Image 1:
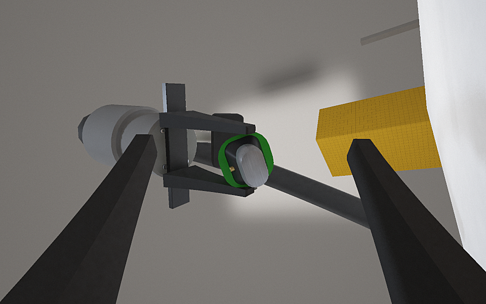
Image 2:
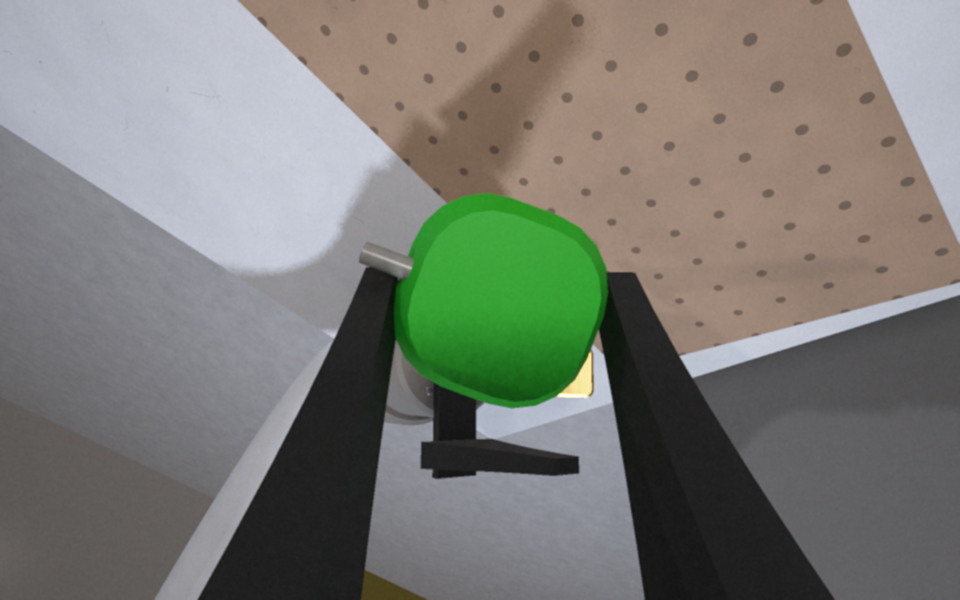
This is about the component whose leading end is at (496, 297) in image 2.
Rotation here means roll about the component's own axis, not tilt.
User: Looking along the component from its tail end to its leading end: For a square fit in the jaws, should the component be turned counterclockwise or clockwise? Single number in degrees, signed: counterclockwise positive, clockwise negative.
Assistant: 19
